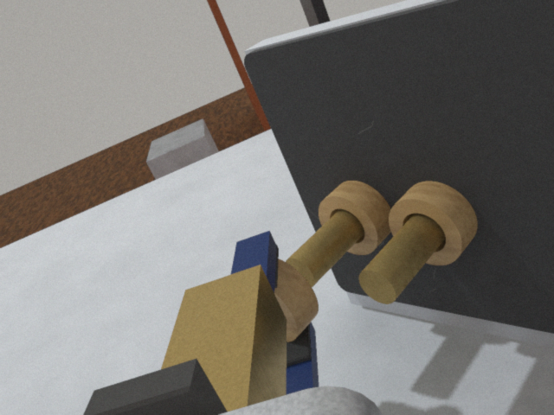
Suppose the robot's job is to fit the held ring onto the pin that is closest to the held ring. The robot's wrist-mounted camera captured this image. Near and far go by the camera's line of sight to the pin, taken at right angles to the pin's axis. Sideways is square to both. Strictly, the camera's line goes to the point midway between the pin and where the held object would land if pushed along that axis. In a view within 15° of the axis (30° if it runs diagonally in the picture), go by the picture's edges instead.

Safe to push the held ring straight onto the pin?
Yes. It's lined up and straight, so guide it straight on.
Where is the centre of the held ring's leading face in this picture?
(287, 287)
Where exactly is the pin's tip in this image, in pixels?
(299, 273)
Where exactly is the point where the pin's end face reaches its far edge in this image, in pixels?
(293, 279)
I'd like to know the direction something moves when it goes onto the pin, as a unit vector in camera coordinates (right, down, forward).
[0.63, -0.54, 0.56]
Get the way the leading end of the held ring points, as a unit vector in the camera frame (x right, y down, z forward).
[0.63, -0.54, 0.56]
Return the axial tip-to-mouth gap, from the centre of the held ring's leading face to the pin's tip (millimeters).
7 mm
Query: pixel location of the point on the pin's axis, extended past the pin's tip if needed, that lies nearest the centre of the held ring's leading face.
(285, 287)
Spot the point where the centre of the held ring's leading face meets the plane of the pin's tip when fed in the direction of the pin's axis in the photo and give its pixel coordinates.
(301, 273)
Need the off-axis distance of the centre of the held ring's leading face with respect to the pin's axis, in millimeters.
1 mm
